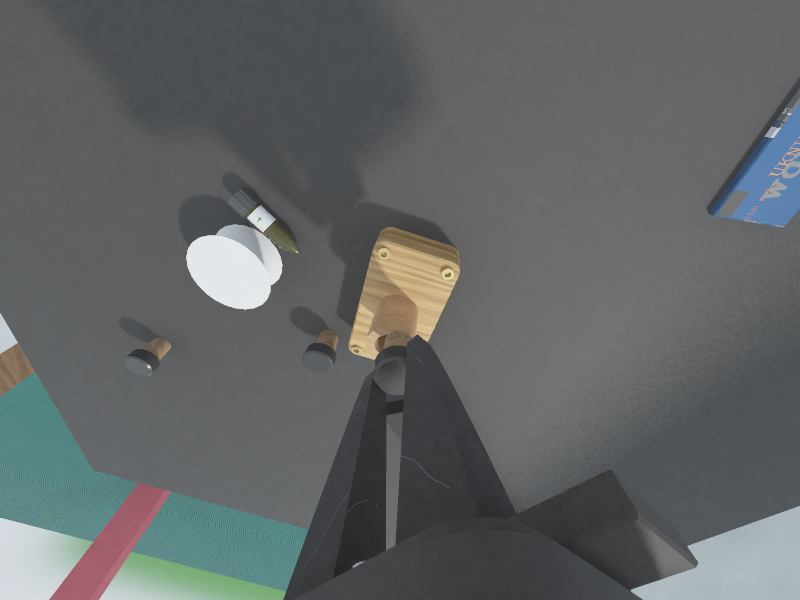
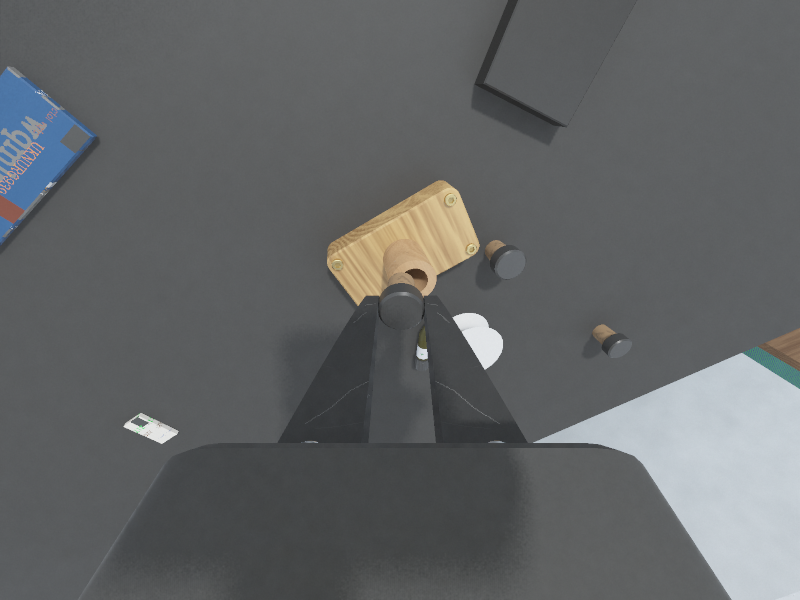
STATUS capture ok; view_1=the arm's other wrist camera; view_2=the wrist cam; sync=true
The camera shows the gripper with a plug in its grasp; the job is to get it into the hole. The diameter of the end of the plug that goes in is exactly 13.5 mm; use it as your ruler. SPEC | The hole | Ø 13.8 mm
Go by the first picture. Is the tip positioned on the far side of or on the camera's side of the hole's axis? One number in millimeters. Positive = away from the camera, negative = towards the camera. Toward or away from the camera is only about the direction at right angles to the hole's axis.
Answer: -5

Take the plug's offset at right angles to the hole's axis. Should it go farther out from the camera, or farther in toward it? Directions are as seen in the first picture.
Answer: Farther out from the camera, 5 mm.

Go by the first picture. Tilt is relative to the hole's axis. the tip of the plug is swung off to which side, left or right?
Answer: left

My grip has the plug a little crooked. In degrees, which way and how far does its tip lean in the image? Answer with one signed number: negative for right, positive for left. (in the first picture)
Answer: 5°

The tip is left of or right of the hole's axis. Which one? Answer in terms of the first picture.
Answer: Right

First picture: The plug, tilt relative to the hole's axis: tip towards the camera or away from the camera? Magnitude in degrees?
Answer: Away, 9°

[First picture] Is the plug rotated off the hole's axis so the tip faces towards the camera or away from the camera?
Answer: Away
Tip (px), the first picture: (398, 342)
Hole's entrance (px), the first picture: (389, 346)
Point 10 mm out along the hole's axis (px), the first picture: (386, 362)
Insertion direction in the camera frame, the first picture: [0.13, -0.57, 0.81]
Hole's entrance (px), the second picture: (413, 281)
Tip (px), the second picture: (401, 283)
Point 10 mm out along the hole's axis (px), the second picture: (418, 292)
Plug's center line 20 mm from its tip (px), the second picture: (401, 308)
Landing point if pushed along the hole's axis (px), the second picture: (400, 282)
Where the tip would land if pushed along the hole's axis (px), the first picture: (399, 340)
